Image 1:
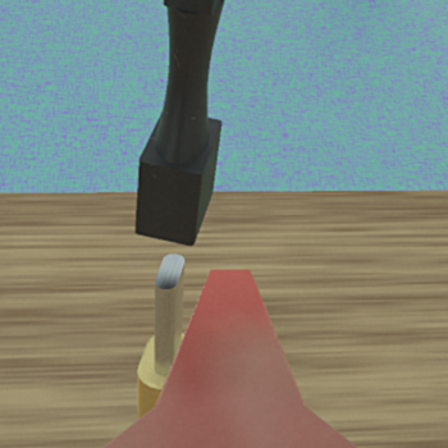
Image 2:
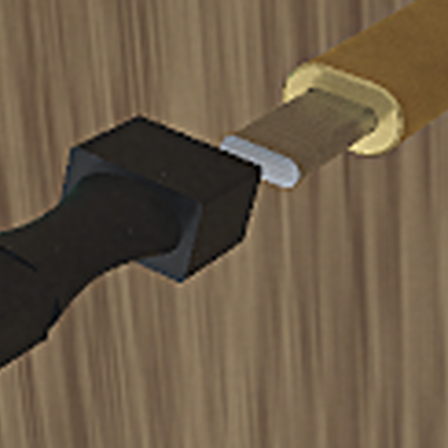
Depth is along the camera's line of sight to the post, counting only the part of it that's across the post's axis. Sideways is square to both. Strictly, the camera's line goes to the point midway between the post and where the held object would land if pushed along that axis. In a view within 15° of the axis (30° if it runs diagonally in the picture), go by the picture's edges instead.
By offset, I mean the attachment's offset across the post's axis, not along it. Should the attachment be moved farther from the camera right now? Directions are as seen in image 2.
No
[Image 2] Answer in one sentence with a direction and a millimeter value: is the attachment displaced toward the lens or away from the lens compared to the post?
It is displaced 2.7 mm away from the lens.
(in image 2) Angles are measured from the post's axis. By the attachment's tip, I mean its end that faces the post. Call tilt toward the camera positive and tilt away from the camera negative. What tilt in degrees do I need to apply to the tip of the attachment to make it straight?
+4.4°
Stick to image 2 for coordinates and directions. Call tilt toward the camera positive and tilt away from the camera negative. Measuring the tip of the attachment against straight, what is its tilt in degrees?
-4.4°
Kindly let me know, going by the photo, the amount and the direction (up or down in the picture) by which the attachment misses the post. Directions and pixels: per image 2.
Up, 3.2 mm
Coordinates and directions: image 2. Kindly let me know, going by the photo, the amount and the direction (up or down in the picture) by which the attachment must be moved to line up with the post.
Down, 3.2 mm
